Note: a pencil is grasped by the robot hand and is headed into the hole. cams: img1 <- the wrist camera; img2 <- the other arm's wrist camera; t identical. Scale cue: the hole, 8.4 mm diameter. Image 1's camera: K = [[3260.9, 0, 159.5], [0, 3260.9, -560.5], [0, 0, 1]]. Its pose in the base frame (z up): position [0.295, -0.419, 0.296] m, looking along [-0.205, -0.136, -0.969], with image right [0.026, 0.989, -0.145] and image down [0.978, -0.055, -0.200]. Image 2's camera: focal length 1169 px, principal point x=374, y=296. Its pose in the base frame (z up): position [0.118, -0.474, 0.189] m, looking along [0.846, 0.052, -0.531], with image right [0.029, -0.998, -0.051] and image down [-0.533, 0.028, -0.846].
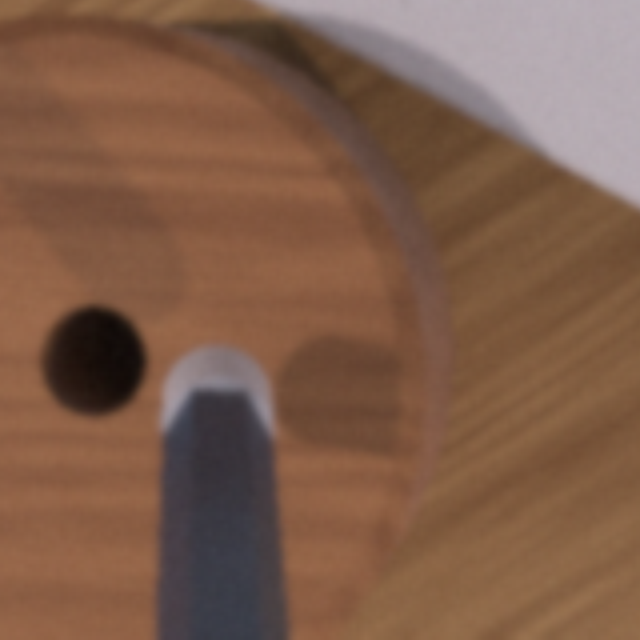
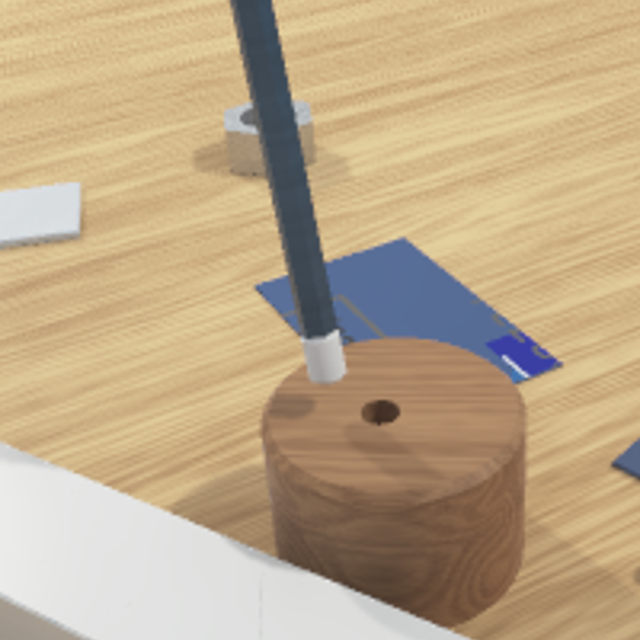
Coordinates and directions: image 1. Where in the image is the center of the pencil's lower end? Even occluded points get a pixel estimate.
x=216, y=395
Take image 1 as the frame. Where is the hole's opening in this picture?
x=93, y=360
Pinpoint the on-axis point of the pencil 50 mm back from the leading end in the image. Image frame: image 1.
x=222, y=626
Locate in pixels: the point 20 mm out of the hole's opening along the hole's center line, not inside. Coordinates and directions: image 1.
x=47, y=381
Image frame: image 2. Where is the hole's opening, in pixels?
x=380, y=412
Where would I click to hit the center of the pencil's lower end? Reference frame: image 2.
x=328, y=378
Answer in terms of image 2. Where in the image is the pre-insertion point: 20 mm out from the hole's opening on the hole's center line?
x=375, y=333
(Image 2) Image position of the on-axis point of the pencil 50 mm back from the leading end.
x=280, y=146
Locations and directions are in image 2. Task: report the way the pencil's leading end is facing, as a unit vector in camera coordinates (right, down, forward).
[0.17, 0.92, 0.35]
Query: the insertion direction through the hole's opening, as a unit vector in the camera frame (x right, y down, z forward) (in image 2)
[0.05, 0.85, 0.53]
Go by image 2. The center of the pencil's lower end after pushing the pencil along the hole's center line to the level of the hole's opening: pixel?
x=331, y=407
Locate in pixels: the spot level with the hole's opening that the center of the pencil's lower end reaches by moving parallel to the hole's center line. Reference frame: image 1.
x=229, y=387
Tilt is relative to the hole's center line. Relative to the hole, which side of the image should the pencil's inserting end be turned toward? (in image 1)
Right
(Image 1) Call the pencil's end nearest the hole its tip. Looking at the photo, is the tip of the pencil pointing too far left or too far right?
It's pointing too far left.
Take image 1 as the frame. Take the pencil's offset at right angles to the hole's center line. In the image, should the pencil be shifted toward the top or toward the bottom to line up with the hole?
Toward the top
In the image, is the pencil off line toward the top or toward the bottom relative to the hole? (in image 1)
Toward the bottom
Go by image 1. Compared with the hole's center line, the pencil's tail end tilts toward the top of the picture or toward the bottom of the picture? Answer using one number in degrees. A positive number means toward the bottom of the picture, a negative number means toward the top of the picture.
10
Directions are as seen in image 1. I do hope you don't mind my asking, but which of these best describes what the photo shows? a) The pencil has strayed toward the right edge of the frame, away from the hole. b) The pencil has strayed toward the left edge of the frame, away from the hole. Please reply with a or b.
a
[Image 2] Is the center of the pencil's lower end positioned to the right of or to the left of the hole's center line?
Left
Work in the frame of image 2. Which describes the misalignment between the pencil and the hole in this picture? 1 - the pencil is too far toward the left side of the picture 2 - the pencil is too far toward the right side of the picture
1
